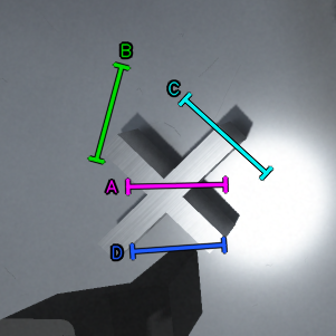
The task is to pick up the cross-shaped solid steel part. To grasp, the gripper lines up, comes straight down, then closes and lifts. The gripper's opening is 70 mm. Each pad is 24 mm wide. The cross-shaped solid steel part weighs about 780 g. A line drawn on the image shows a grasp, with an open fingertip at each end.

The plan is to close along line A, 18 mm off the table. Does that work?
Yes.
